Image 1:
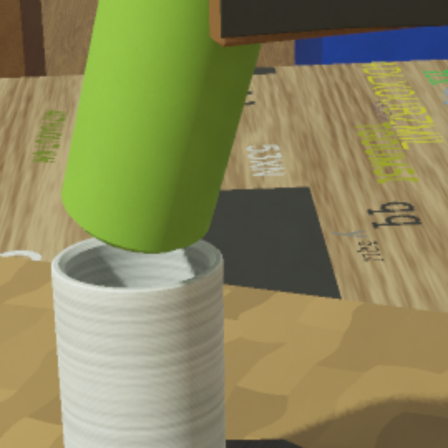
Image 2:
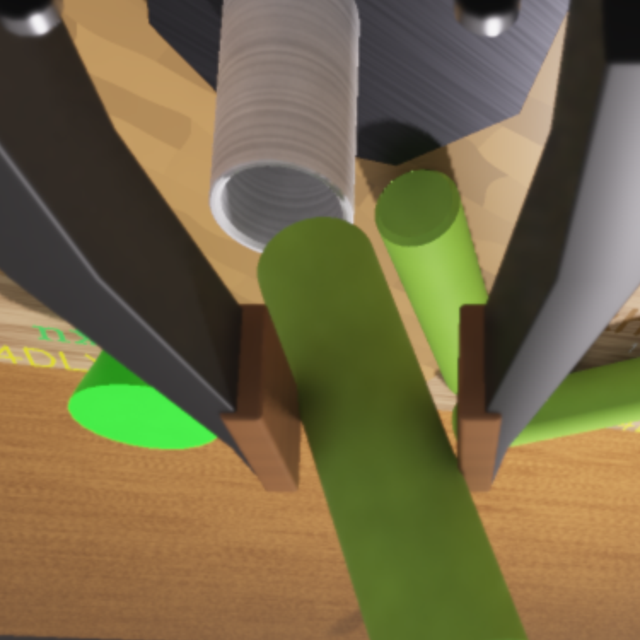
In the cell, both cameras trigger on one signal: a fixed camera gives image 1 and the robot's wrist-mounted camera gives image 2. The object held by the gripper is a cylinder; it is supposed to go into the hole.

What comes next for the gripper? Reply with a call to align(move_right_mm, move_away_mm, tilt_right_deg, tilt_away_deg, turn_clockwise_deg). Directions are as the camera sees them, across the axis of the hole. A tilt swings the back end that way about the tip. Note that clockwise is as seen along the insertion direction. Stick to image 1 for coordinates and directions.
align(0.1, 7.7, -14, 16, 0)
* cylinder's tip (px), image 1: (134, 214)
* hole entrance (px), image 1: (136, 259)
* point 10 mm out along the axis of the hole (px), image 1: (134, 207)
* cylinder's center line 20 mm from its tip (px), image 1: (157, 116)
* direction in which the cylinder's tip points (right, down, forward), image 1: [-0.19, 0.70, 0.69]
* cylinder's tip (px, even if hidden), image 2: (314, 262)
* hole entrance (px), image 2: (282, 214)
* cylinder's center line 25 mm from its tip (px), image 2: (344, 345)
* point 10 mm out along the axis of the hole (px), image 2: (280, 253)
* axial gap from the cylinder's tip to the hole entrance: 1.12 cm
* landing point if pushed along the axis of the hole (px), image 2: (316, 219)
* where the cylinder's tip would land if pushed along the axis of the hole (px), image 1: (137, 273)

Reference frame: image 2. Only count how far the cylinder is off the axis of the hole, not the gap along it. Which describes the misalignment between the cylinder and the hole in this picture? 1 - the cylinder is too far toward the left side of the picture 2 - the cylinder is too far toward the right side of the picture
2

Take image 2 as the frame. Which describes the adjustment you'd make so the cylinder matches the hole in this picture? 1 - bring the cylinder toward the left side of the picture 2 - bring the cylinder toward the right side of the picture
1

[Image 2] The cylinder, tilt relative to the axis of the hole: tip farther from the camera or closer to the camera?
farther

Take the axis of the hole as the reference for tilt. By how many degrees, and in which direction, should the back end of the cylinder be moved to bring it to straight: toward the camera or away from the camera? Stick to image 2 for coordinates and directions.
14°, away from the camera

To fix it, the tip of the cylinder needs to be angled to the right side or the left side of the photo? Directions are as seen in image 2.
It needs to be angled to the right side.

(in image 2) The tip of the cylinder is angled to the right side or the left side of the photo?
It is angled to the left side.
